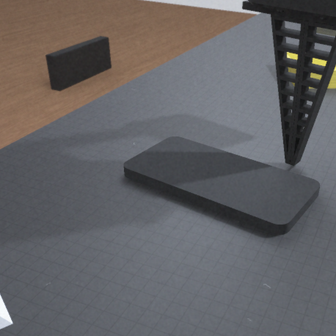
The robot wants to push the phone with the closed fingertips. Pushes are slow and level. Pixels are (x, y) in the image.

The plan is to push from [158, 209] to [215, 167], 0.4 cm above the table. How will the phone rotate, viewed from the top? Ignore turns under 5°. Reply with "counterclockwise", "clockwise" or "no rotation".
clockwise
